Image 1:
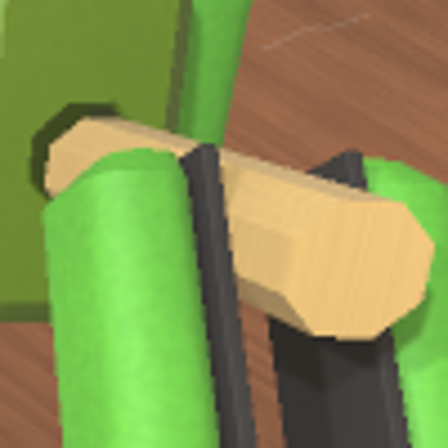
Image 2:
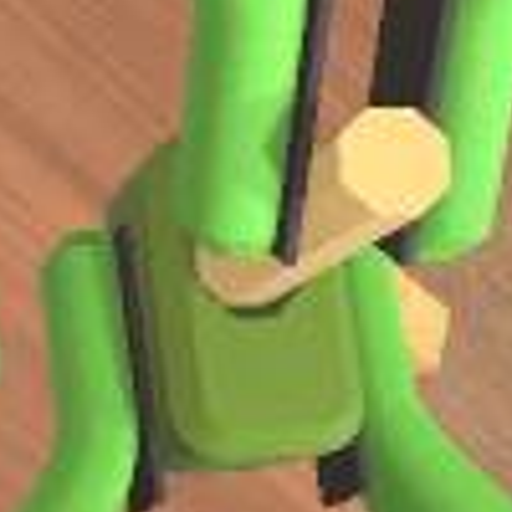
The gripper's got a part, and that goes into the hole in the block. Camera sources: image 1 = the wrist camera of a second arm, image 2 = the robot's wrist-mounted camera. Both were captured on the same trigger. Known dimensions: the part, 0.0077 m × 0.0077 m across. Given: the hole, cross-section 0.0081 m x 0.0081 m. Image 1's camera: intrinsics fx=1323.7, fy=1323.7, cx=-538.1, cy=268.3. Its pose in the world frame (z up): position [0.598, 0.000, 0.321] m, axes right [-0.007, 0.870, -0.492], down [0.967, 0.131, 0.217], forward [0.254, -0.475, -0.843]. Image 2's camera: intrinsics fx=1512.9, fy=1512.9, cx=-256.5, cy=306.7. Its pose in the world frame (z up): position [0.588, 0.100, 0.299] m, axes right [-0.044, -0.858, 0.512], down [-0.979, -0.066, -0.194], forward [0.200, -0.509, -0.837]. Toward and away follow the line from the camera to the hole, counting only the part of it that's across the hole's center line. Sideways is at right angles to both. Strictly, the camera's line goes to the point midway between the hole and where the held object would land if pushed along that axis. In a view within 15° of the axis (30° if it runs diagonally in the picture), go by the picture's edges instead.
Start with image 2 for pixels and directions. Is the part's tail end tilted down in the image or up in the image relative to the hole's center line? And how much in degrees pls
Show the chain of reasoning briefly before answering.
Tip at (240, 263)
30 mm back along its center line: (388, 164)
If it were straight, that would be at (388, 164)
The difference has a component of 0.0 px up in the image
At about 13.75 px/mm, that's 0.0 / 13.75 = 0.0 mm
Its tail end leans asin(0.0 / 30) = 0° that way
Answer: 0°
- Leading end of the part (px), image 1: (96, 168)
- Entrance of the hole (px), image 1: (86, 158)
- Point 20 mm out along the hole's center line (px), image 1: (231, 213)
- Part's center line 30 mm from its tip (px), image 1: (346, 265)
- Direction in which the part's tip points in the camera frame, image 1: [0.00, -0.25, 0.97]
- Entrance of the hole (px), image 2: (250, 271)
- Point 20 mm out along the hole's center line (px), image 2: (342, 212)
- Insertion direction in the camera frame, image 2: [-0.02, 0.20, 0.98]
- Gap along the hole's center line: 0.1 mm
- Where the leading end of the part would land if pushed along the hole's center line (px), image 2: (240, 263)
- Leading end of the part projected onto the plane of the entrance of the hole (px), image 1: (96, 168)
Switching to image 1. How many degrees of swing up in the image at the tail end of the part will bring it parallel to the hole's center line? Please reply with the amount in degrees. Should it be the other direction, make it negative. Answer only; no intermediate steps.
0
